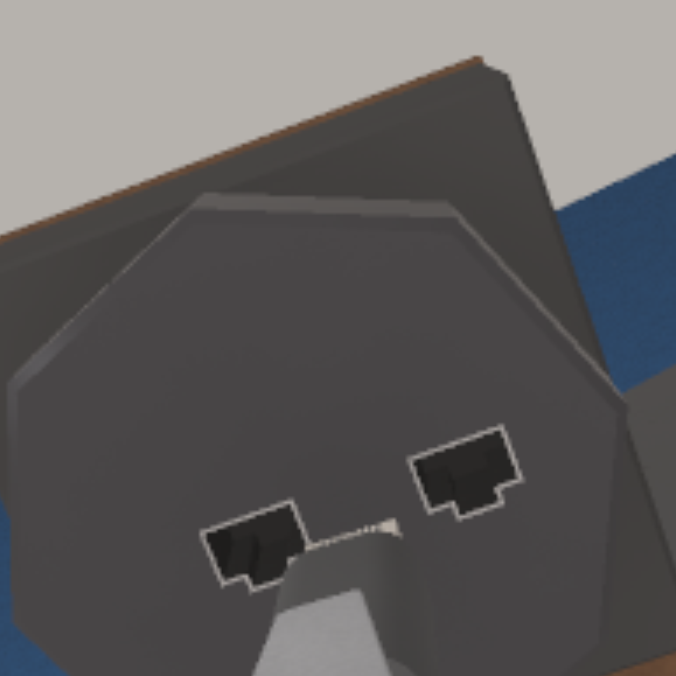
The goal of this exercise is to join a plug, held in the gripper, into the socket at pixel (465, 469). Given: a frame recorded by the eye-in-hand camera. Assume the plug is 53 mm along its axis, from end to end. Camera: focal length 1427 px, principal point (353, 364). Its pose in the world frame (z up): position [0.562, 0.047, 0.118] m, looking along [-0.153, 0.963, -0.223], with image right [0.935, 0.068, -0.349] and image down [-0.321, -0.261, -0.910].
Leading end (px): (358, 556)
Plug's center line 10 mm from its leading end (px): (357, 581)
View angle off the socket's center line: 18°
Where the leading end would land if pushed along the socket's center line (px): (358, 527)

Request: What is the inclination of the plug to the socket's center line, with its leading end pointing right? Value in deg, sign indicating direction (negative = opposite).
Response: 1

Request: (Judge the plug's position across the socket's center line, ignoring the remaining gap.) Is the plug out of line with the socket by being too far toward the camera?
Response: No

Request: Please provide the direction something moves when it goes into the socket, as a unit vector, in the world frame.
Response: [-0.07, 1.00, 0.00]

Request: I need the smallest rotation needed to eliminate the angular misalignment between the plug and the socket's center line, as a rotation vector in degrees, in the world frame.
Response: [5, 0, 0]

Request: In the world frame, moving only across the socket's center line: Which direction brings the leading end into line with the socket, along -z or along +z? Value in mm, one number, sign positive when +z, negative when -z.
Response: 2.7

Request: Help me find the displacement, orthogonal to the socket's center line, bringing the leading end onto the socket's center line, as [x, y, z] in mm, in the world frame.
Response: [15.5, 1.1, 2.7]

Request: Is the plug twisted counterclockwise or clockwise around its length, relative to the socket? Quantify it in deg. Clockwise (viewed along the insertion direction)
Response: 3° clockwise
